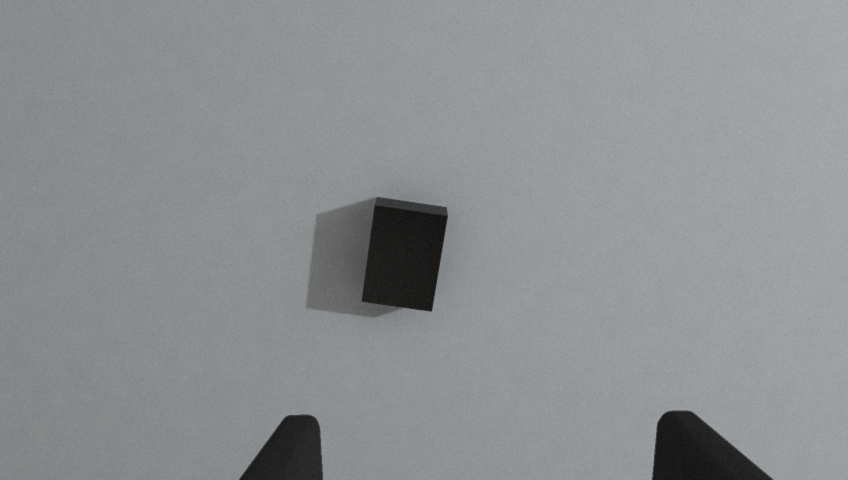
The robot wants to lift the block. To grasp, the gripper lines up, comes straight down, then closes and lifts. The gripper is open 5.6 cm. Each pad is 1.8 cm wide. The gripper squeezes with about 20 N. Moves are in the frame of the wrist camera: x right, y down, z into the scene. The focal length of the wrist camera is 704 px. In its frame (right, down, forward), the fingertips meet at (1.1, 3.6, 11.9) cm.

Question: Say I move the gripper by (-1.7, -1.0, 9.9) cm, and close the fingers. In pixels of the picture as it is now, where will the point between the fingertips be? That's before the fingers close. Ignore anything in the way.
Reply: (404, 325)

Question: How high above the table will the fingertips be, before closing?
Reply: 0.5 cm

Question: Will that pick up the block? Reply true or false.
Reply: false

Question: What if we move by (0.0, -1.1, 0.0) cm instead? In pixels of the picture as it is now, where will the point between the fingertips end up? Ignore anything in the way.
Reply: (487, 391)
